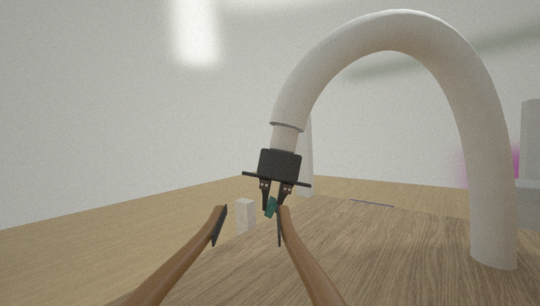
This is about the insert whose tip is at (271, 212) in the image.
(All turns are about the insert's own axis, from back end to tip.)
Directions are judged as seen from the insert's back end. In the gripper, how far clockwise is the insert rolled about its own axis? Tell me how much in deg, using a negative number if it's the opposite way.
-16.4
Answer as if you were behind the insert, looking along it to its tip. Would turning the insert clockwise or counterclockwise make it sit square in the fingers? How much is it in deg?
Clockwise, 16.4°
